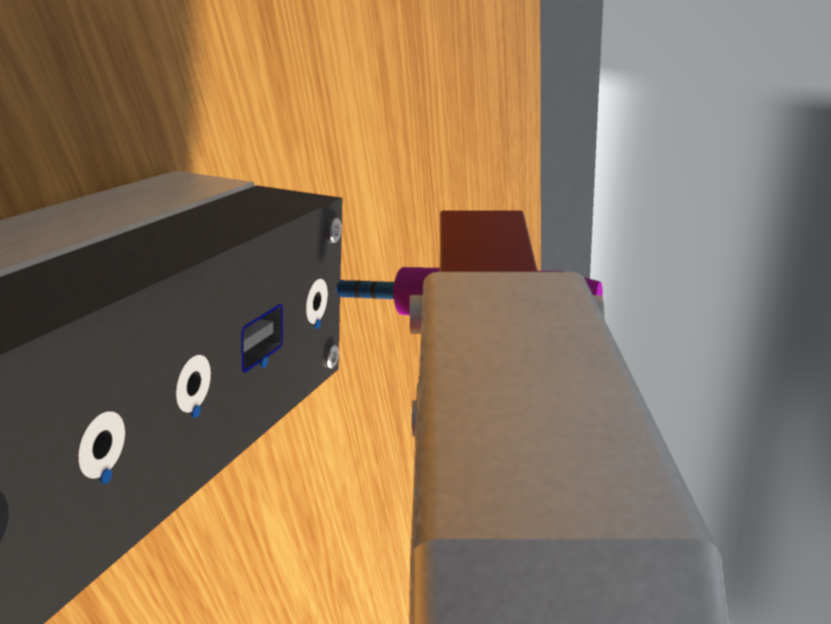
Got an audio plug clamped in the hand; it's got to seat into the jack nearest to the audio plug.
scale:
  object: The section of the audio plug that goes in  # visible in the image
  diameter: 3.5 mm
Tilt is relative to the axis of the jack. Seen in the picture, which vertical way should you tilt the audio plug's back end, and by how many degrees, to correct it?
Down, 7°
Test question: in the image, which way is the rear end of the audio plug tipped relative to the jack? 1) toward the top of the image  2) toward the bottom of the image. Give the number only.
1
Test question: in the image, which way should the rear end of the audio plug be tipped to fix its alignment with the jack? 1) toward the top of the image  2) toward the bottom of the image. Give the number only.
2
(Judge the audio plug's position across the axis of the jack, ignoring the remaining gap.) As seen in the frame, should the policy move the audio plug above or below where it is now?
Below
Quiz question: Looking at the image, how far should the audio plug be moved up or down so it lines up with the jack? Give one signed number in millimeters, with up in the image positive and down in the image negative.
-3 mm
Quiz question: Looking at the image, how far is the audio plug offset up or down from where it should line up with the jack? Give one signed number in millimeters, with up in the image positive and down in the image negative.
+3 mm
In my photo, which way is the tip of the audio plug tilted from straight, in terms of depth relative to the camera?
Away from the camera
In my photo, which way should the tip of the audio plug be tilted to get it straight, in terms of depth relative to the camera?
Toward the camera
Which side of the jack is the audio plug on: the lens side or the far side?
the lens side
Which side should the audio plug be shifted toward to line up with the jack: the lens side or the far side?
the far side
